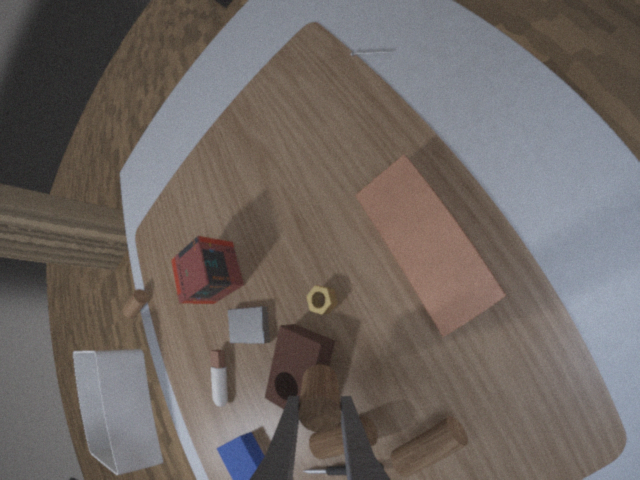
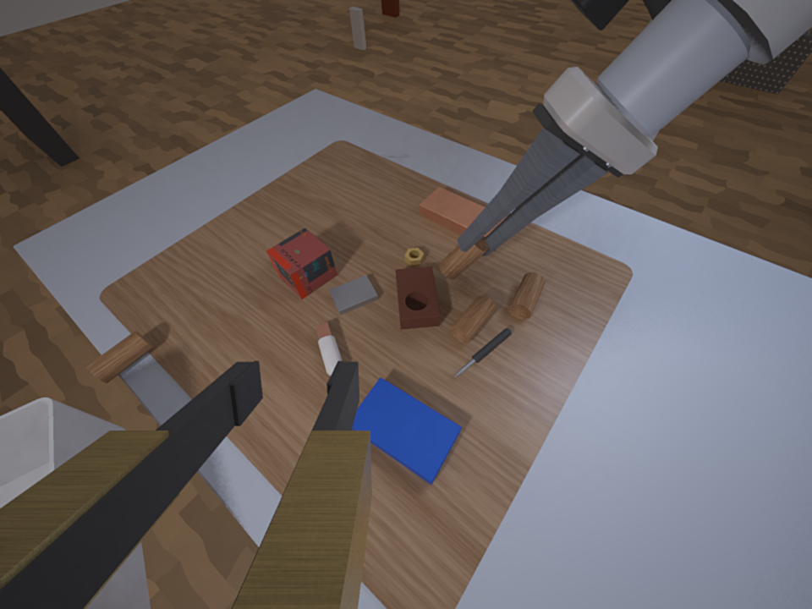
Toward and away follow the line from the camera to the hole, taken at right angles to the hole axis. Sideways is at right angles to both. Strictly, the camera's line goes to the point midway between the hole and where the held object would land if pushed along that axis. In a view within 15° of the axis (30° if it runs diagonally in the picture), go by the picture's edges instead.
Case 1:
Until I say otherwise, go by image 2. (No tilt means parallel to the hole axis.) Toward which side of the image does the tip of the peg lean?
Left
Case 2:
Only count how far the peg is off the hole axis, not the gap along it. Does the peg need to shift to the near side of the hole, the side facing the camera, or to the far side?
near
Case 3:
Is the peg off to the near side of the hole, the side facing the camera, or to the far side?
far
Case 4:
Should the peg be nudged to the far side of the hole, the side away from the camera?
No
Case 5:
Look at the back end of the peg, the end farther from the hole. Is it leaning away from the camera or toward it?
Away
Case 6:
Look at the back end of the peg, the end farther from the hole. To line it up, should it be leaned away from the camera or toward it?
Toward it
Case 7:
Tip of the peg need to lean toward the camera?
No
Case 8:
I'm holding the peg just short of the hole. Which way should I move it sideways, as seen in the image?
Left.
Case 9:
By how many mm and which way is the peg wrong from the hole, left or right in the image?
30.2 mm right
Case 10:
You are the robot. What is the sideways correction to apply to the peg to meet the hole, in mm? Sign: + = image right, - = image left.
-30.2 mm
